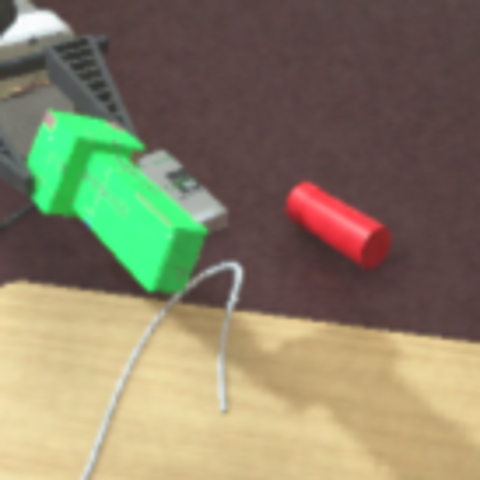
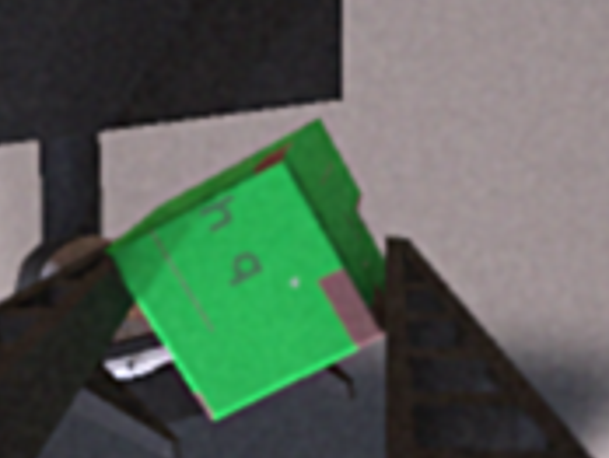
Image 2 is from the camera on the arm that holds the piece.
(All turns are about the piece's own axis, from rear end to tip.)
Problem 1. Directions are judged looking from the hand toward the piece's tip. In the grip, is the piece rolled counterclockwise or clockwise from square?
counterclockwise
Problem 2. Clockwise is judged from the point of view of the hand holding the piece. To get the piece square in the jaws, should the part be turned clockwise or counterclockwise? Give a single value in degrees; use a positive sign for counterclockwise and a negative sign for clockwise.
-29
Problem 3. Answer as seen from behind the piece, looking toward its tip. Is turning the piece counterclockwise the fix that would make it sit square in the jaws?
no
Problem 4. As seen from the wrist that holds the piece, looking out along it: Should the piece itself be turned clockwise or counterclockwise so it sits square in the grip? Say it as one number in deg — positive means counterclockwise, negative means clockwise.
-29
